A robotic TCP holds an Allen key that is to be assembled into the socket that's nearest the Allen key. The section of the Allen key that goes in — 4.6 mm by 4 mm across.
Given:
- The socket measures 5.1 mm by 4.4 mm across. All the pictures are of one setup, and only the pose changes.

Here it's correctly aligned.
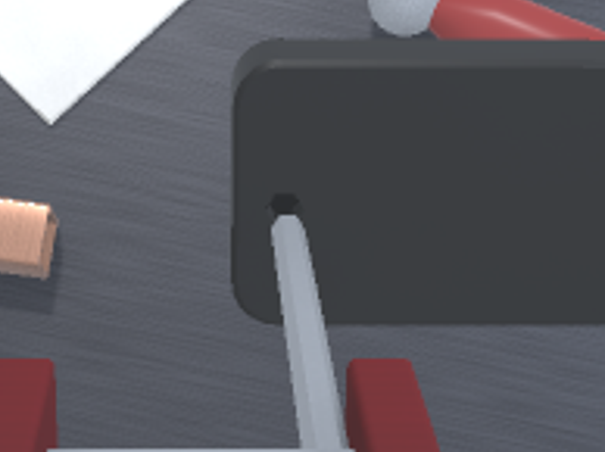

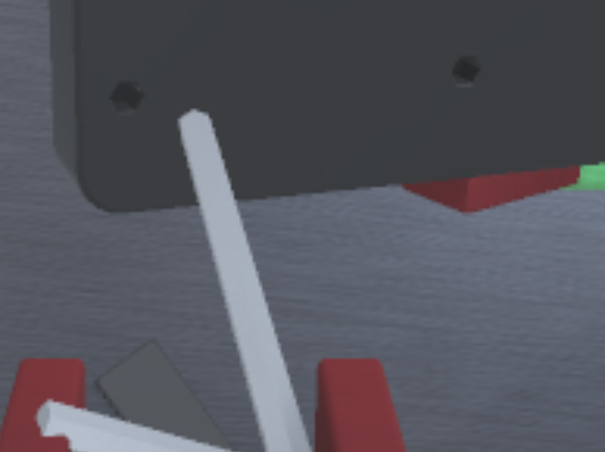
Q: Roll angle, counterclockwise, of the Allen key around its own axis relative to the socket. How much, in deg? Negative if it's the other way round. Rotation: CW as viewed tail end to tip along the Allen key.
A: -22

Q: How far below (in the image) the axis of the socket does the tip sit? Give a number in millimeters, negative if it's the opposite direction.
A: -2.6

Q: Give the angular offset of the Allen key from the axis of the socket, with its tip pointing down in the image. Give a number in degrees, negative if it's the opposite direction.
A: -11

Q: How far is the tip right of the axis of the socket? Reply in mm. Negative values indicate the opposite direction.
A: 2.6

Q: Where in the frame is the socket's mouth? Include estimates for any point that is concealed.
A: (127,97)

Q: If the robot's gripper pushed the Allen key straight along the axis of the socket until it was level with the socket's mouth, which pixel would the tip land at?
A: (143,78)
